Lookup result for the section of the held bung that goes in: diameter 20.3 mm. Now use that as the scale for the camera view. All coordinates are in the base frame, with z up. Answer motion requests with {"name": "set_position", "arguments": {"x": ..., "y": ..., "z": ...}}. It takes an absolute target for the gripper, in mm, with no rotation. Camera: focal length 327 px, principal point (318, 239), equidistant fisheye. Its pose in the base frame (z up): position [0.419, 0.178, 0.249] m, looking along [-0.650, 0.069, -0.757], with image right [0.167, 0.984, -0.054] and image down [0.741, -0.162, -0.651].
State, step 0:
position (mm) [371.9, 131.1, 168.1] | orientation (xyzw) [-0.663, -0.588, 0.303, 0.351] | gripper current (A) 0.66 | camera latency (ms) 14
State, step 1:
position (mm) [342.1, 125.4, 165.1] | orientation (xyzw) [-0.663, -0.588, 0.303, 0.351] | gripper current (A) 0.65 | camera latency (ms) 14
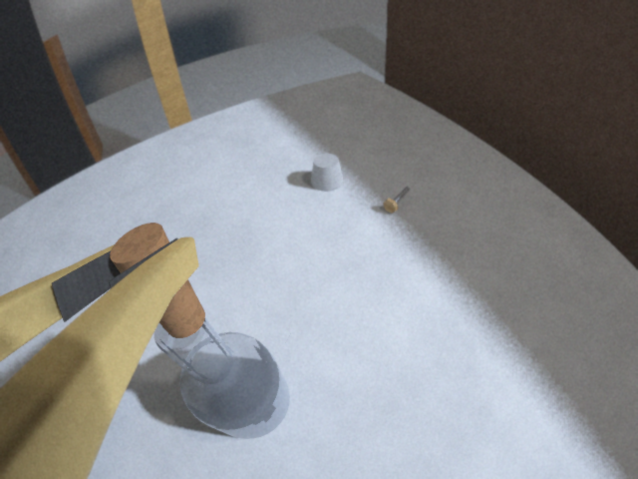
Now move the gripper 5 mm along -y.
{"name": "set_position", "arguments": {"x": 342.1, "y": 120.4, "z": 165.1}}
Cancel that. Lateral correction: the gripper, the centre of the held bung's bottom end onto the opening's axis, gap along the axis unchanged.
{"name": "set_position", "arguments": {"x": 340.9, "y": 118.7, "z": 165.1}}
